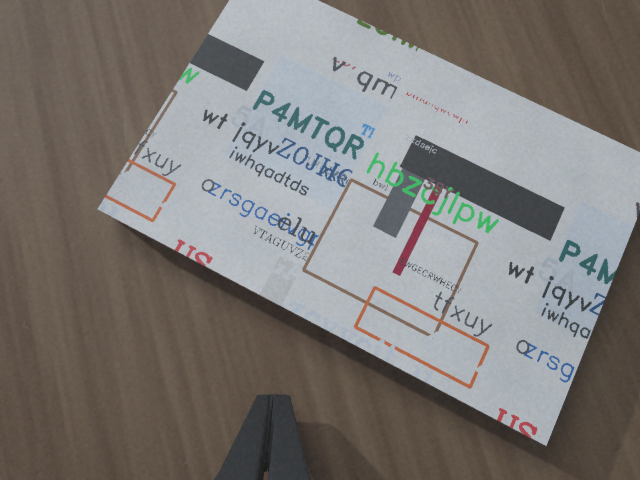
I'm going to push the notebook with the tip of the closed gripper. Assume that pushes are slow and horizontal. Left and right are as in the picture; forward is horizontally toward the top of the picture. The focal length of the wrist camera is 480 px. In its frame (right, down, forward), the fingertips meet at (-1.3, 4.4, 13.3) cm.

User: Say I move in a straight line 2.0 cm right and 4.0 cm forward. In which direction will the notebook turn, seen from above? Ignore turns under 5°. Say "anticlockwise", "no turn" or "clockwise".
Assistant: no turn
